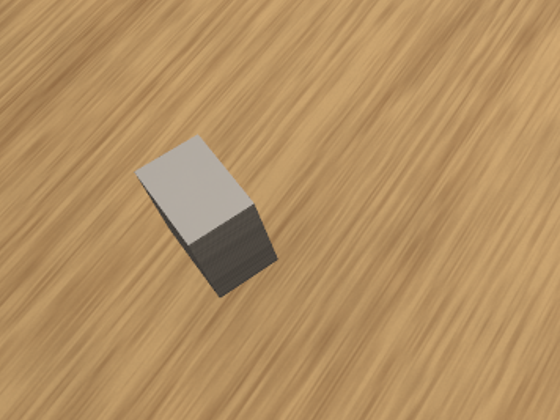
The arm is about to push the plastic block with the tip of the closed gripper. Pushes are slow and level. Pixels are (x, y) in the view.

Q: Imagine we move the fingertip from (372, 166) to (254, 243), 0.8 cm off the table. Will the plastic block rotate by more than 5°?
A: Yes
